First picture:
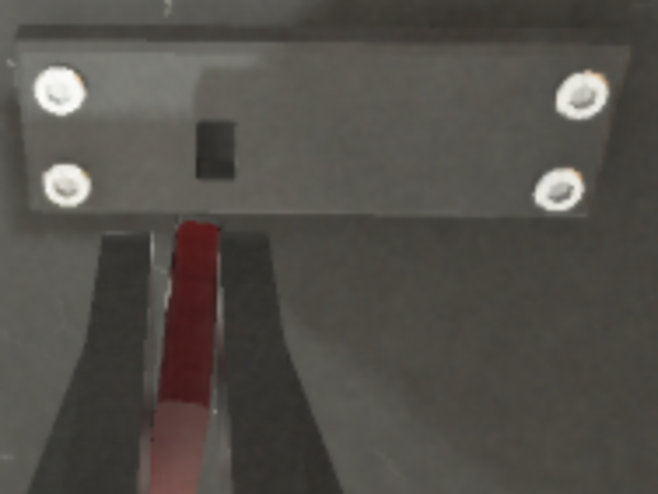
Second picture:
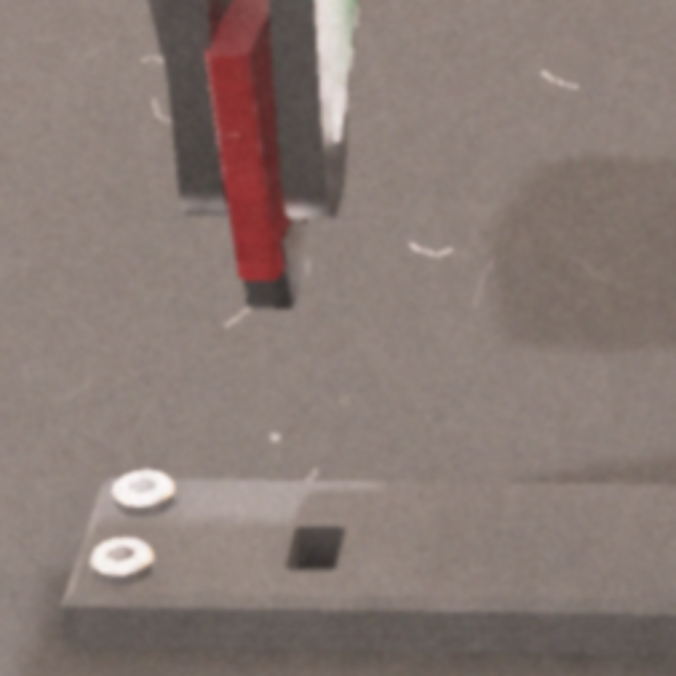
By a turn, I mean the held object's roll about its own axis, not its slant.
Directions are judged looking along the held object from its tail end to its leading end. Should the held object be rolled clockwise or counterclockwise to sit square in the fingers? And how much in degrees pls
counterclockwise, 6°
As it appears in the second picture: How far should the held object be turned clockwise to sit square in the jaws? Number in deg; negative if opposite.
-6
